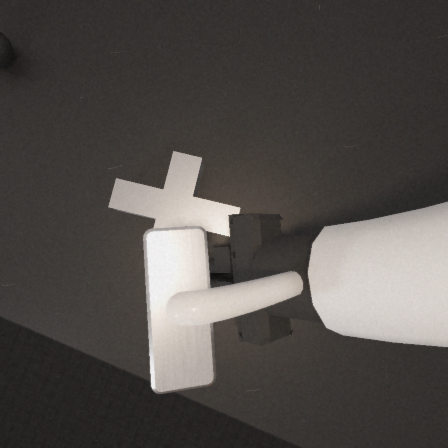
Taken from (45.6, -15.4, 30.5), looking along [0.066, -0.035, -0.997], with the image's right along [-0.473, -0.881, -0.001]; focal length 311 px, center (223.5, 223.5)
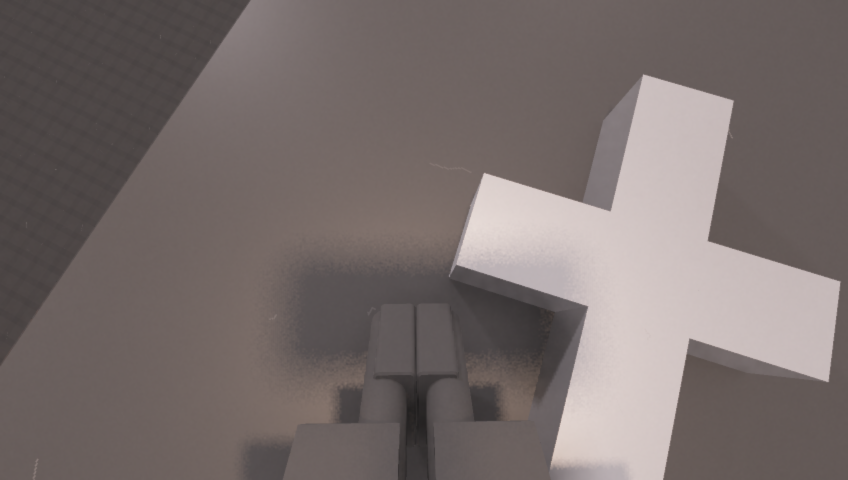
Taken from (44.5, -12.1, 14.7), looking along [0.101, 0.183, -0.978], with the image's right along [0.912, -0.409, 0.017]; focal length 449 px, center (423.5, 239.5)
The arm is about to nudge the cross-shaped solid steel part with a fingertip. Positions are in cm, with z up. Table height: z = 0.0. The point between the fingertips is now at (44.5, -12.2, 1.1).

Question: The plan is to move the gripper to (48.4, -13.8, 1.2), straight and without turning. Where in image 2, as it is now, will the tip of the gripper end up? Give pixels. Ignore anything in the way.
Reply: (559, 333)

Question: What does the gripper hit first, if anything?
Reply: The cross-shaped solid steel part
